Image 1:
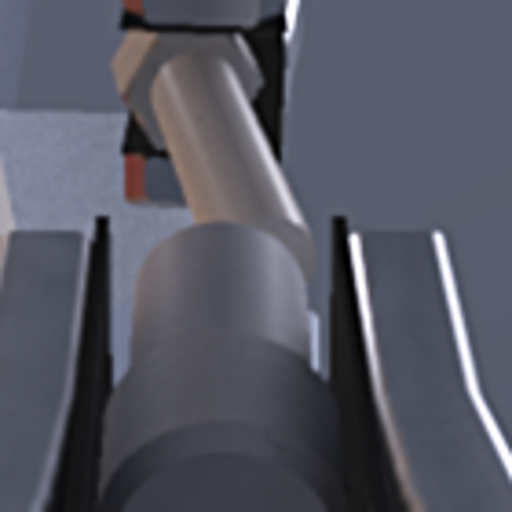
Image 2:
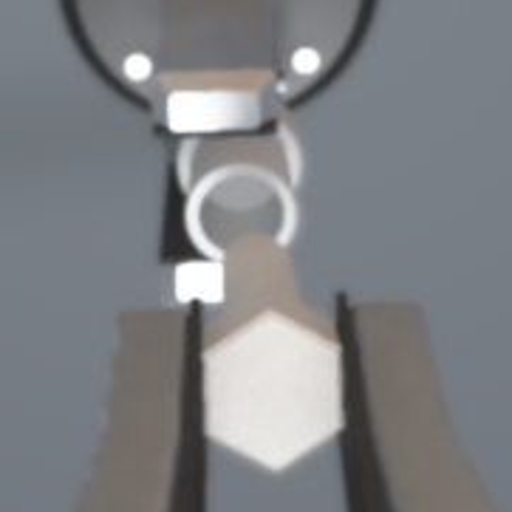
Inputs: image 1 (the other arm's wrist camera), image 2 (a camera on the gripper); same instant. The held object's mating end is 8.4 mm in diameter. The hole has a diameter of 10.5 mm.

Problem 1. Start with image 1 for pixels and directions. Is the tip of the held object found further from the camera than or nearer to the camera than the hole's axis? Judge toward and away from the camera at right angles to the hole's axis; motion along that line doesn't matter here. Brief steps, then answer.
Image 1: tip at (265, 264), hole at (219, 297)
Image 2: tip at (256, 269), hole at (241, 215)
Let g be the gap along the axis, d the offset away from image 1's camera, and s the offset to the right in image 1
s ≈ 3.7 mm
In image 1 it looks 2.4 mm out along the axis: 0.59 g - 0.8 d + 0.02 s = 2.4
In image 2 it looks 1.5 mm across the axis (right is positive): 1.0 d - 0.04 s = 1.5
Solving: g = 6.2 mm, d = 1.6 mm
So: Further
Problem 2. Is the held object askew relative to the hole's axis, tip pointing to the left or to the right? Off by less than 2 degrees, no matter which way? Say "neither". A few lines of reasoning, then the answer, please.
Tip at (265, 264)
30 mm back along its center line: (190, 83)
If it were straight, that would be at (253, 73)
The difference has a component of 63.3 px to the left
At about 10.22 px/mm, that's 63.3 / 10.22 = 6.2 mm
Its rear end leans asin(6.2 / 30) = 12° that way, so its tip points to the right
So: Right
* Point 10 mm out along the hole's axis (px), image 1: (218, 219)
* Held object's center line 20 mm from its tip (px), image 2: (264, 329)
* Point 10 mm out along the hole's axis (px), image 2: (242, 256)
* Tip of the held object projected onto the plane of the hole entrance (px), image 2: (254, 244)
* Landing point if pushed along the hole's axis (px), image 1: (269, 314)
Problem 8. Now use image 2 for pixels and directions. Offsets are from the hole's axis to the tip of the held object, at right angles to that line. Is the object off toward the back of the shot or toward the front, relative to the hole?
Toward the back
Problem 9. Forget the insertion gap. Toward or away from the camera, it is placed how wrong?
Too far away from the camera
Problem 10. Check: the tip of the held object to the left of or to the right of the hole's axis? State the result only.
Right
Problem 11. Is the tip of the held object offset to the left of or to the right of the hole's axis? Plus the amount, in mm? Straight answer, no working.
1.4 mm right
